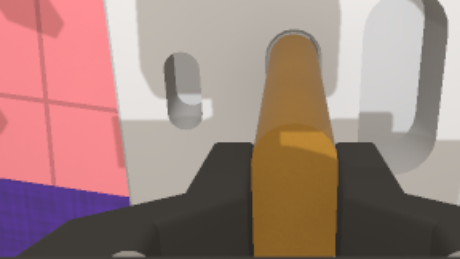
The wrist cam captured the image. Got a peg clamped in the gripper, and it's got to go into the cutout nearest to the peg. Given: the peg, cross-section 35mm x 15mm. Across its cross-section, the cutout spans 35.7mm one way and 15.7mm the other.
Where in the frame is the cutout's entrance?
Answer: (293, 90)
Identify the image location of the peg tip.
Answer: (293, 90)
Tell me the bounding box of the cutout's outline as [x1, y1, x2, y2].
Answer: [268, 33, 318, 142]
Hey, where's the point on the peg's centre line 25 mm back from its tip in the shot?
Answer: (293, 113)
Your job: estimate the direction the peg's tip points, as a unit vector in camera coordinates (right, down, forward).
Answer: [0.00, -0.42, 0.91]
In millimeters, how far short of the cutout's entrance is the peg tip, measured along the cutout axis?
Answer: 0.9 mm
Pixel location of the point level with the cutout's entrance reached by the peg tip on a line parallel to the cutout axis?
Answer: (293, 90)
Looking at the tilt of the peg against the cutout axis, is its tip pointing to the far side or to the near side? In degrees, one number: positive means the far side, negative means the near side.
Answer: 3
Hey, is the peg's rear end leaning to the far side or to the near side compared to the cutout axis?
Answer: Near side
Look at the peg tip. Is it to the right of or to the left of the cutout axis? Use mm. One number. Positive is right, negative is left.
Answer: -0.1
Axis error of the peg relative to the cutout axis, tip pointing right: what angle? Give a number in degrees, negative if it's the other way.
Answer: 4
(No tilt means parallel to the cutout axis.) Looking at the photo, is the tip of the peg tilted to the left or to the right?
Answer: To the right.
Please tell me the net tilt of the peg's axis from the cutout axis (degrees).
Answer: 4
